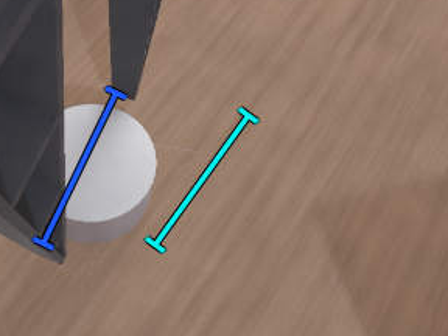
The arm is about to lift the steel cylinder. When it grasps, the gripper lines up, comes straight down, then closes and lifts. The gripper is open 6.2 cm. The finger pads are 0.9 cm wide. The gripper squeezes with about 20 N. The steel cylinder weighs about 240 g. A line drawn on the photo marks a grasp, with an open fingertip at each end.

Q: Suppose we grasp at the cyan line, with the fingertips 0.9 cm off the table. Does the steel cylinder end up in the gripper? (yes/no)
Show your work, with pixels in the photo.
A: Open fingertips: (155, 244) and (248, 115)
Way in: clear.
Between the pads: nothing. They close 0.6 cm to the side of it.
Answer: no
